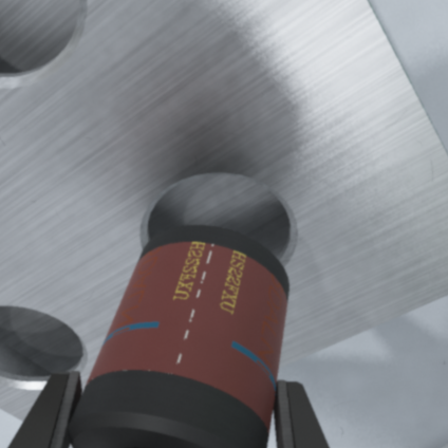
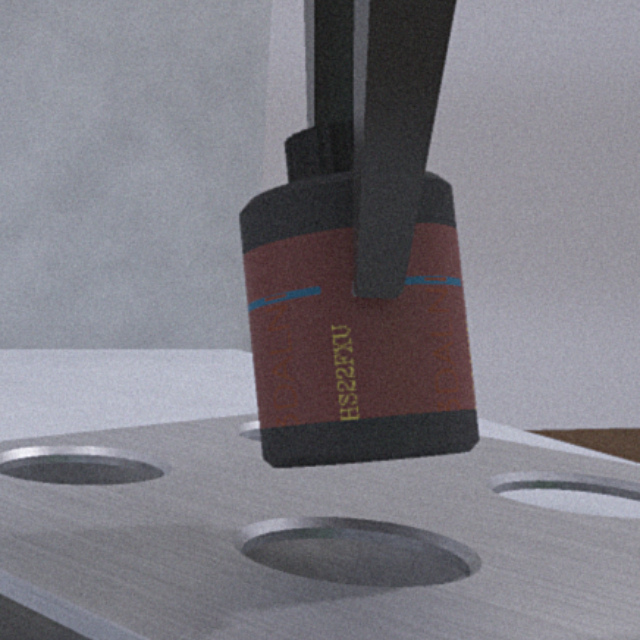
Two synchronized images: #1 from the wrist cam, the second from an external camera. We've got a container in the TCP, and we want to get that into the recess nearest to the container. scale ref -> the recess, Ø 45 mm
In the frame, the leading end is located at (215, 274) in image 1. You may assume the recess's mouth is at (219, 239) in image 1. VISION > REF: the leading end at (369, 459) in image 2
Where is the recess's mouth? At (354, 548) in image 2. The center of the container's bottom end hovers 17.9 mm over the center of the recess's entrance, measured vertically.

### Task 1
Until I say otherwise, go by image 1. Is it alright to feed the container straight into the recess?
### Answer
Not yet. Swing the container's rear end 12° right and 7° toward the camera, pivoting on its leading end. Shift the container 1 mm right and 2 mm away from the camera. Then slide it straight in.
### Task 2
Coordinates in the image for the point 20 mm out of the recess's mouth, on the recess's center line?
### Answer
(219, 285)
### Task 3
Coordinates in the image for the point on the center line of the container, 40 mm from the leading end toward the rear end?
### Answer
(178, 408)
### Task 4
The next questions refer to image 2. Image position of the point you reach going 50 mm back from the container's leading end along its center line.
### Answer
(344, 212)
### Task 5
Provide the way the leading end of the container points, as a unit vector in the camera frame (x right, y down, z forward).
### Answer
[0.09, 0.99, -0.06]
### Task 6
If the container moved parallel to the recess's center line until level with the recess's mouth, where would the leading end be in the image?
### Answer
(363, 546)
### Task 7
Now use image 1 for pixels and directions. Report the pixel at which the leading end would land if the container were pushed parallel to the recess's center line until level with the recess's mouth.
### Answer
(215, 233)
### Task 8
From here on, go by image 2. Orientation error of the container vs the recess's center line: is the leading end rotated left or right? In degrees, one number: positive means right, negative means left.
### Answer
10
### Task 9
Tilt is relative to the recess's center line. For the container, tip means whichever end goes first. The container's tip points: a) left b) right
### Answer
b
